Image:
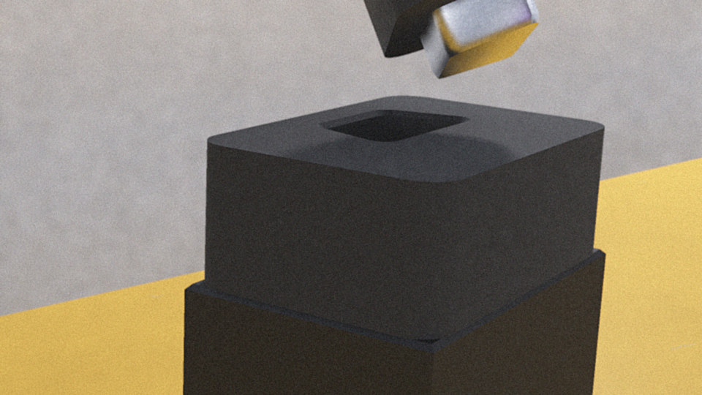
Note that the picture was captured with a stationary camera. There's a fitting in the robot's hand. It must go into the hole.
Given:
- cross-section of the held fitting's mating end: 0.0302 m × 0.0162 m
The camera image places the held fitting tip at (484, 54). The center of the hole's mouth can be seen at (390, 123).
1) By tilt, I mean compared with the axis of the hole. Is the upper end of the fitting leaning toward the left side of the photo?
Yes
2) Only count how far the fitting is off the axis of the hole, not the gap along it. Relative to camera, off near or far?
Near
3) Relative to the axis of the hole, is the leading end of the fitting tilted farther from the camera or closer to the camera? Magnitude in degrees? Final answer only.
17.1° closer
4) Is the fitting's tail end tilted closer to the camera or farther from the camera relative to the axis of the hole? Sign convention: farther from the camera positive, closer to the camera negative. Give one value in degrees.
17.1
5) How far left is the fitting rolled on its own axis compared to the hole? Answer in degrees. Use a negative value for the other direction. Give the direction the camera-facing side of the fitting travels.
-37.9
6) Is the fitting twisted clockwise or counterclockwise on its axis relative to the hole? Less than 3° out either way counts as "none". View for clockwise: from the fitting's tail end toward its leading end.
counterclockwise
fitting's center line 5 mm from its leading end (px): (474, 27)
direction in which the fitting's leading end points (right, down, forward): [0.34, 0.94, -0.08]
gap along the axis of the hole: 14.9 mm
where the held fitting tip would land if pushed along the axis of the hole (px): (478, 138)
